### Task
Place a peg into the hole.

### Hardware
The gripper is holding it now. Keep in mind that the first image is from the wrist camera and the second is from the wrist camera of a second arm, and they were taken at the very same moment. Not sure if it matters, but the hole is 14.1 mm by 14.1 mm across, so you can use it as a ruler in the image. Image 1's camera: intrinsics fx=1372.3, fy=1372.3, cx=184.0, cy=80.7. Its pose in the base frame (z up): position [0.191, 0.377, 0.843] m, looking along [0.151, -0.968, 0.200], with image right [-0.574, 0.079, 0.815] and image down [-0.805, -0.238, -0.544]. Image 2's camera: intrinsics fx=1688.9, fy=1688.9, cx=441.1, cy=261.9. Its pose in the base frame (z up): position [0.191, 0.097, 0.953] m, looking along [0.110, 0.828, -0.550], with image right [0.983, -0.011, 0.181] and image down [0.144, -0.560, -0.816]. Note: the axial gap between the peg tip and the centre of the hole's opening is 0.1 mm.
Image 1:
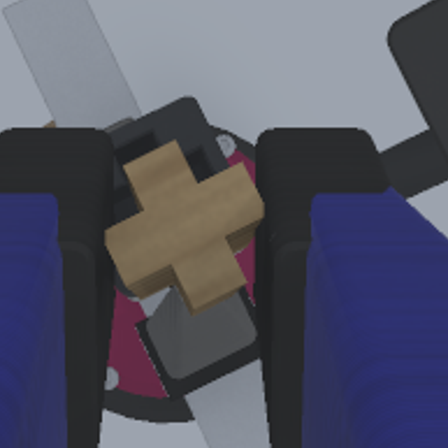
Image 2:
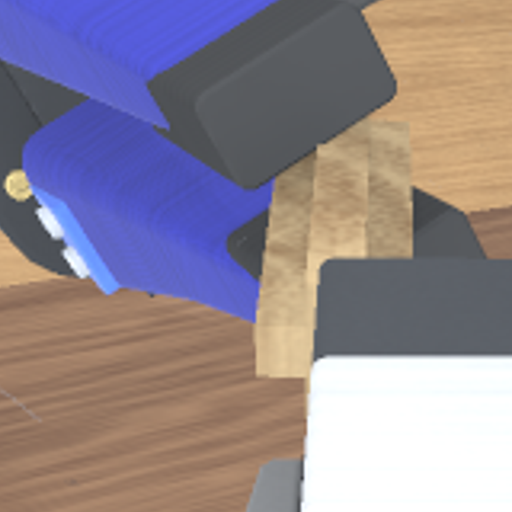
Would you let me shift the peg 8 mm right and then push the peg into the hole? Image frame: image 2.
Yes. It's already straight, so go ahead.

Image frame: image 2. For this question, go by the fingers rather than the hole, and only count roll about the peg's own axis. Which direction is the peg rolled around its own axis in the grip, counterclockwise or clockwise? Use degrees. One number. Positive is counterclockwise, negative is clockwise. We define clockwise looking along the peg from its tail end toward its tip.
27
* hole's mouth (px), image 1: (157, 193)
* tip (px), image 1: (184, 254)
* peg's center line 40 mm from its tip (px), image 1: (184, 227)
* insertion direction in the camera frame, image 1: [0.00, 0.18, 0.98]
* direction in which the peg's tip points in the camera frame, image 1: [0.00, 0.18, 0.98]
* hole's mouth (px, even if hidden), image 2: (426, 351)
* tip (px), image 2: (335, 352)
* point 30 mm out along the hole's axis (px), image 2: (420, 197)
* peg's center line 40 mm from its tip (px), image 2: (345, 157)
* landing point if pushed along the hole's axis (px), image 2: (335, 353)
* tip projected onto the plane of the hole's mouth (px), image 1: (184, 254)

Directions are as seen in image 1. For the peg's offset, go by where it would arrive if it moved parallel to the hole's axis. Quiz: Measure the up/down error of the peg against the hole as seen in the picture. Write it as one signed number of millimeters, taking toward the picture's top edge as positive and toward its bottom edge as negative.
-7 mm

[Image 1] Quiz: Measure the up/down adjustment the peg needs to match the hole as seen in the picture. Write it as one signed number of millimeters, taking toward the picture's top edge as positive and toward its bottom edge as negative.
+7 mm
